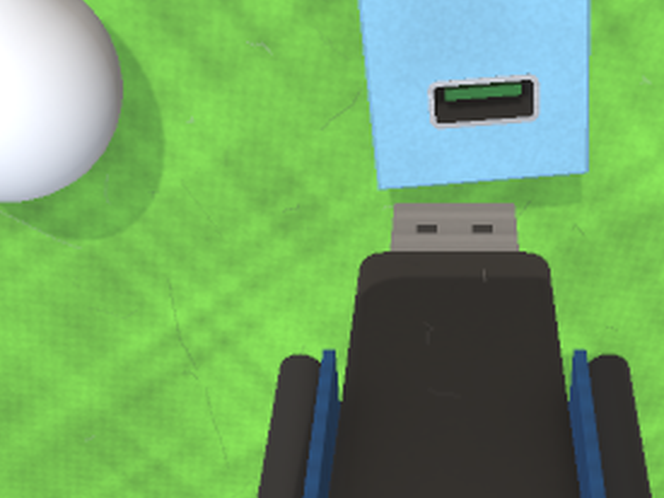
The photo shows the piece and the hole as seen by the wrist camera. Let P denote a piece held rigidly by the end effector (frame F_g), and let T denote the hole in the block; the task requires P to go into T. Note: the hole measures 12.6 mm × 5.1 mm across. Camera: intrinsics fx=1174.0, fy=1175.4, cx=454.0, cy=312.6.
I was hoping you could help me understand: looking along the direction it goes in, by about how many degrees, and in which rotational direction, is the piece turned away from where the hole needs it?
3° clockwise
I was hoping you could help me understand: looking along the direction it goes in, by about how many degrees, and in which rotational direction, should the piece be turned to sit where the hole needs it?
3° counterclockwise
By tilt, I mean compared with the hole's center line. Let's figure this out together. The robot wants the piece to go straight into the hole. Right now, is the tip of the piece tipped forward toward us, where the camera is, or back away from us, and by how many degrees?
Back away from us, 3 degrees.
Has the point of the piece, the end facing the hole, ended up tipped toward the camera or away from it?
Away from it
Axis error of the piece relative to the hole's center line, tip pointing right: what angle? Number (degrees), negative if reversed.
3
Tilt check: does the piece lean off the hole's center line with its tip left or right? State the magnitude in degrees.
right, 3 degrees
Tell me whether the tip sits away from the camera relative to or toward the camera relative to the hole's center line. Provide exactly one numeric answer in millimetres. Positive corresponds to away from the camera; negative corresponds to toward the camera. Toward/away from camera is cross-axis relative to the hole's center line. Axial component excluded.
-4
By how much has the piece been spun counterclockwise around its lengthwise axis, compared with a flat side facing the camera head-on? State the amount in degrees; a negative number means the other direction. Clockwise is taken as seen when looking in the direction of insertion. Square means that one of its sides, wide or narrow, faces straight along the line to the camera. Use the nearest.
0
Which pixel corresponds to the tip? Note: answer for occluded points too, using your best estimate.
[454, 221]
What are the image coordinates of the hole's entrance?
[484, 101]
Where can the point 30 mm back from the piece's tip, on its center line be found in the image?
[454, 401]
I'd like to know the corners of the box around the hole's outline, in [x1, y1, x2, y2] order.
[433, 79, 534, 124]
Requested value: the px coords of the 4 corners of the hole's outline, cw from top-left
[433, 87], [533, 79], [534, 116], [435, 124]
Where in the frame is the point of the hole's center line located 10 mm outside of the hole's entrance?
[491, 137]
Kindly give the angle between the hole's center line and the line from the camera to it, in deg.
25 degrees
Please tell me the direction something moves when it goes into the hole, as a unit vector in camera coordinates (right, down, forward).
[-0.06, -0.57, 0.82]
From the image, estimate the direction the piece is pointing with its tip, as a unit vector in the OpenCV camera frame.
[0.00, -0.54, 0.84]
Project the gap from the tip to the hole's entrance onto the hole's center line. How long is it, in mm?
35 mm
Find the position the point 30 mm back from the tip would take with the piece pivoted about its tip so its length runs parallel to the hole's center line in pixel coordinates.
[477, 413]
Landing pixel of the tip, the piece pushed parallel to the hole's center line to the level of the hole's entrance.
[437, 80]
